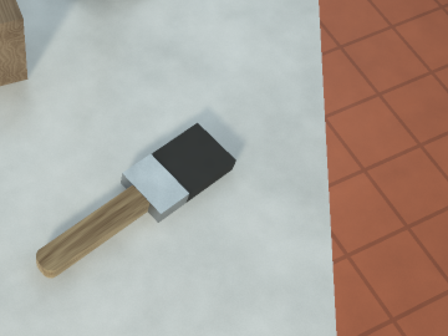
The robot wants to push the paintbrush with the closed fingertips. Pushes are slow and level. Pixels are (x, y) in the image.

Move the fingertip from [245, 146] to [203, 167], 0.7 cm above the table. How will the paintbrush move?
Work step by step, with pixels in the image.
In the image, it goes mostly left.
The center of mass is at [145, 194].
The push's line passes through the center of mass.
Pushing left, through the center of mass, slides it with almost no turn.
Answer: It slides along with almost no turn.
